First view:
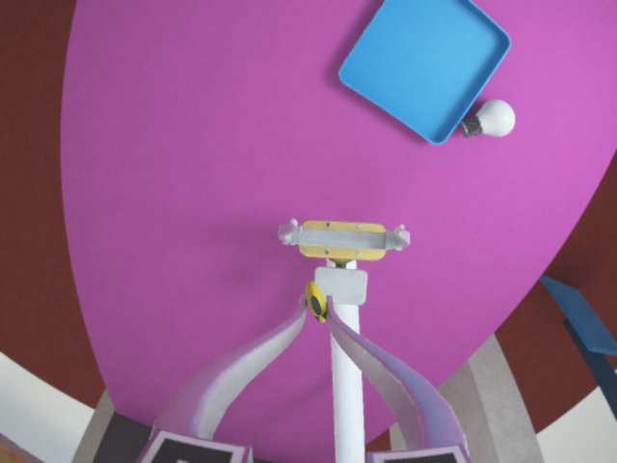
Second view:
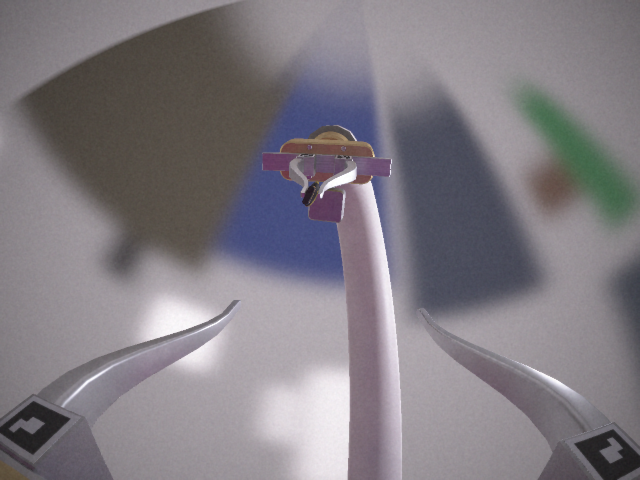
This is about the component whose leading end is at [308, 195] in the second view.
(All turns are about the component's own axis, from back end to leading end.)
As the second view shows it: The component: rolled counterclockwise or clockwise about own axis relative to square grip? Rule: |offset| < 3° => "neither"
clockwise

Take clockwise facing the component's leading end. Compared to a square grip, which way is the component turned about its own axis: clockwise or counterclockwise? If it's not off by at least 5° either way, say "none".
clockwise

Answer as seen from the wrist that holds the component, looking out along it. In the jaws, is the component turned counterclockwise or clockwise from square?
counterclockwise

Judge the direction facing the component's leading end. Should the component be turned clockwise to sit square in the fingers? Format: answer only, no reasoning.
no
